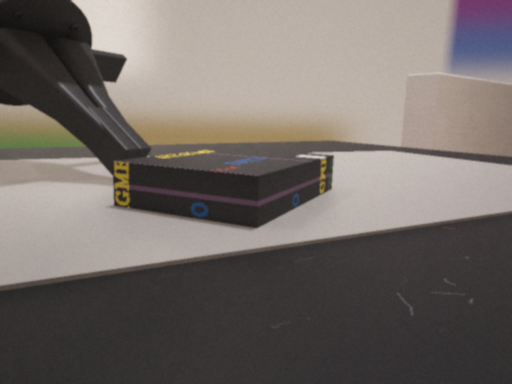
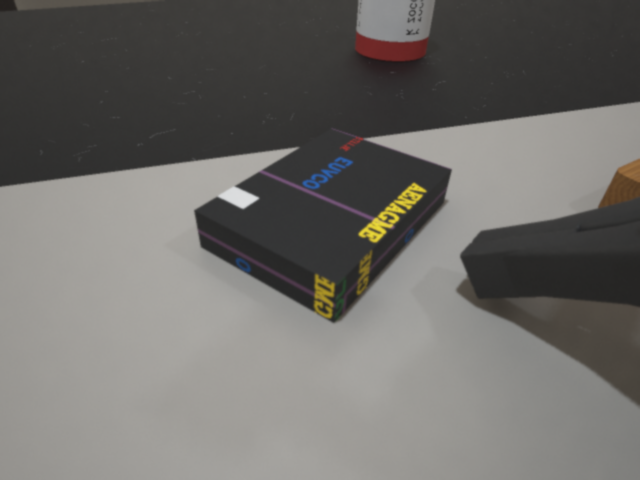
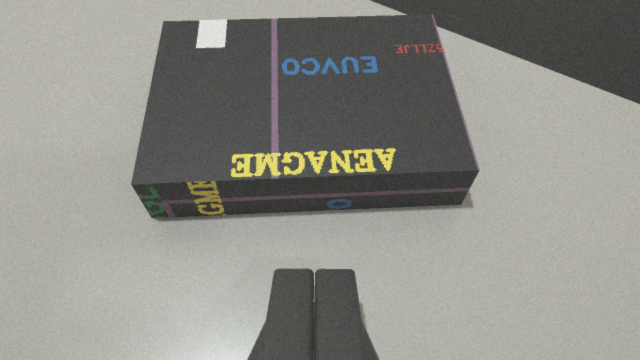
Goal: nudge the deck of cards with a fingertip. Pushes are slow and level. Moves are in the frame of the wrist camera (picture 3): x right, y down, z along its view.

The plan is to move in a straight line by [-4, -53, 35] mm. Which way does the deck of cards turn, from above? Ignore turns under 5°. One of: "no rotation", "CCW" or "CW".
no rotation

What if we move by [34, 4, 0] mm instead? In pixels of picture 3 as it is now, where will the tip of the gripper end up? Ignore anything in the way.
[461, 319]
